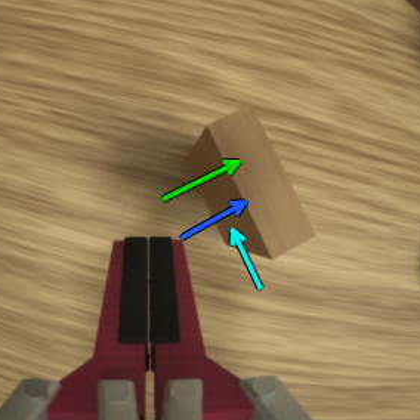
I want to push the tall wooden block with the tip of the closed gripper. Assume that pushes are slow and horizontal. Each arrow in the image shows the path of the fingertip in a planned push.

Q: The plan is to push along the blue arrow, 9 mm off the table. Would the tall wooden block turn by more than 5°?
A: Yes.
